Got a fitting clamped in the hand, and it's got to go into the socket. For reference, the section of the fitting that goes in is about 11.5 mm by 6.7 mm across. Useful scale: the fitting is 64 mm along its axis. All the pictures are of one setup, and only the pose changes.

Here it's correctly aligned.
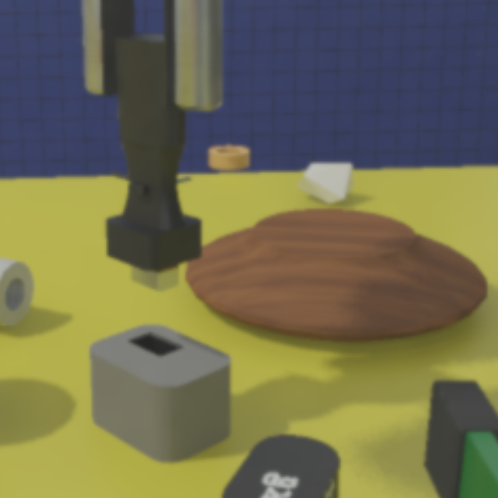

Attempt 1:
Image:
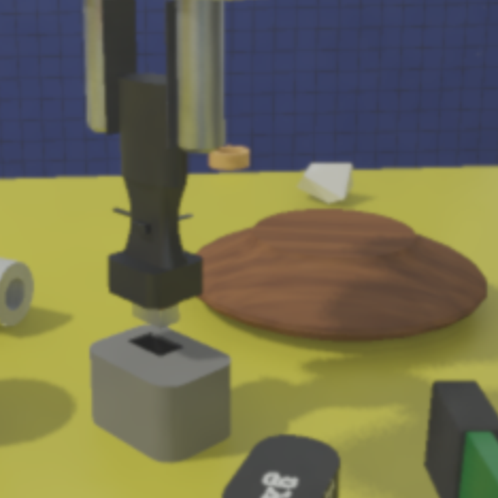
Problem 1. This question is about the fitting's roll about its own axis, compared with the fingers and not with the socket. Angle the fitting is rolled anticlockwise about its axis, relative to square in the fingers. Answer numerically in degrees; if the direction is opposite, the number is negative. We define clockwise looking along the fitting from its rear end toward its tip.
0

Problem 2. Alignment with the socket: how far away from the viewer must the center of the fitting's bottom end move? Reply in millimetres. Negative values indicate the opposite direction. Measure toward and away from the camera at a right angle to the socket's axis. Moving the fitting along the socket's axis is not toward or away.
0
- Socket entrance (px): [155, 343]
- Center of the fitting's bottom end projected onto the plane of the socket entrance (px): [156, 344]

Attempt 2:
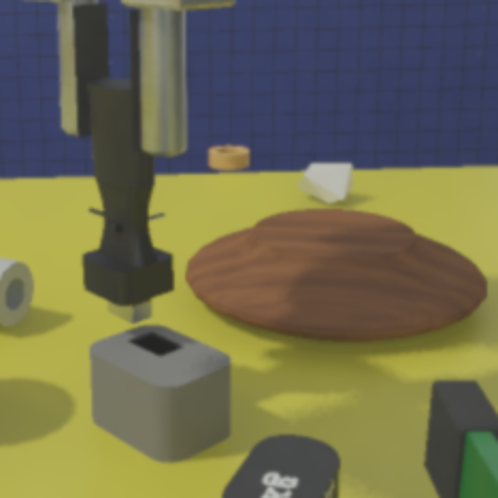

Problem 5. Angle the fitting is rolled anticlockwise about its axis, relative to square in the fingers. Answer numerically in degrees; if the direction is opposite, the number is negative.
0

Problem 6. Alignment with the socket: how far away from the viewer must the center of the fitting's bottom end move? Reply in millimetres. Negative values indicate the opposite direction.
-9
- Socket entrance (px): [155, 343]
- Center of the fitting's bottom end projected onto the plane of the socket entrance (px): [130, 330]
